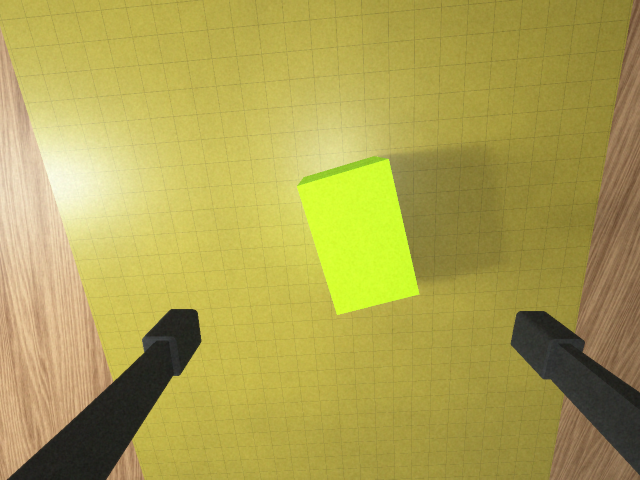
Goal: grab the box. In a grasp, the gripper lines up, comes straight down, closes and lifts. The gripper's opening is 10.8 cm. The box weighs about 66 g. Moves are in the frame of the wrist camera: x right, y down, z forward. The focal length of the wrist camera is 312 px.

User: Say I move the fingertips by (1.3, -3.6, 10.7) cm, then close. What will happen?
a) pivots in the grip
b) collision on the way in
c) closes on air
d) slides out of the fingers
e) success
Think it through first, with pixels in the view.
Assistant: Open fingertips: (278, 230) and (436, 230)
Their height above the table: 2.9 cm
Way in: clear.
The fingers overlap it by 2.8 cm from their tips.
Width at the pads: 5.8 cm
Once gripped, the pads press on it about 15° from head-on.
Weight: about 66 g
Center of mass: (356, 230), 0.2 cm horizontally from the middle of where it's gripped
The pads can hold that.
Answer: e

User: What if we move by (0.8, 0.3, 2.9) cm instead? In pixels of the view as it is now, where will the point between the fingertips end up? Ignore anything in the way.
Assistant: (366, 315)

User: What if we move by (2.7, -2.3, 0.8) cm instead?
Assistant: (423, 259)
